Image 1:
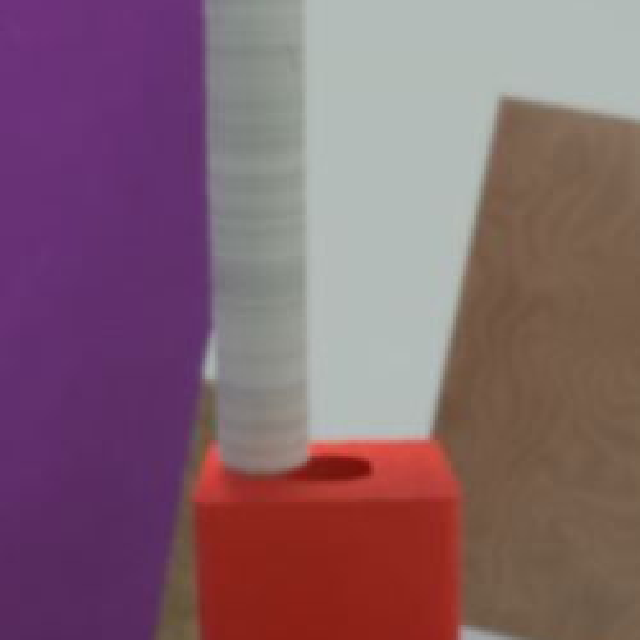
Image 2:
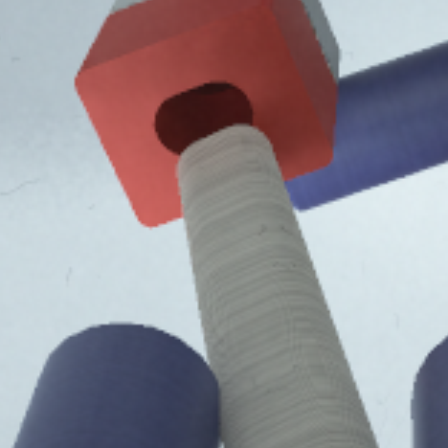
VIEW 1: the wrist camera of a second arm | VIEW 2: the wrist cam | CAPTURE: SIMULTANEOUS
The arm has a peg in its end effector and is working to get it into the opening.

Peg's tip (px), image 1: (264, 455)
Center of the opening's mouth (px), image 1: (325, 468)
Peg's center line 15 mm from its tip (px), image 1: (258, 235)
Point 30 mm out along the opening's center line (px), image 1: (318, 16)
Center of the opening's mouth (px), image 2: (203, 119)
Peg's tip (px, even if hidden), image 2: (224, 161)
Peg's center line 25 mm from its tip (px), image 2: (250, 265)
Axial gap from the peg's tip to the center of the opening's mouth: 1.0 mm
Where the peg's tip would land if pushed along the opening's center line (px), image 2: (225, 156)
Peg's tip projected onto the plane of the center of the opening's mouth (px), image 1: (264, 470)
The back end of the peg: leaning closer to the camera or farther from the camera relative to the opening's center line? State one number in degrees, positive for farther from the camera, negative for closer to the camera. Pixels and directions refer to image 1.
-11
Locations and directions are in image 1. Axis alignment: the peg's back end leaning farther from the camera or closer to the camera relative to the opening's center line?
Closer
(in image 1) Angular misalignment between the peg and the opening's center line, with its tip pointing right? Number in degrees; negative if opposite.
0
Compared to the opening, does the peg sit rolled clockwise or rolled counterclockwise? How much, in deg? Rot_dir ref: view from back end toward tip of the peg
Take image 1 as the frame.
2° counterclockwise
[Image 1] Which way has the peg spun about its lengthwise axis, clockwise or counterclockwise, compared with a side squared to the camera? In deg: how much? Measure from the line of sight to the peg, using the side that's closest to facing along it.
0°
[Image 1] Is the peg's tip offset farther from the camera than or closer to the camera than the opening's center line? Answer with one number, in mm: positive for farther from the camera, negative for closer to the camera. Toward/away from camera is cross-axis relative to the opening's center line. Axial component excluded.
-0.4
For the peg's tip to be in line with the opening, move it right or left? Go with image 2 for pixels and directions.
Left
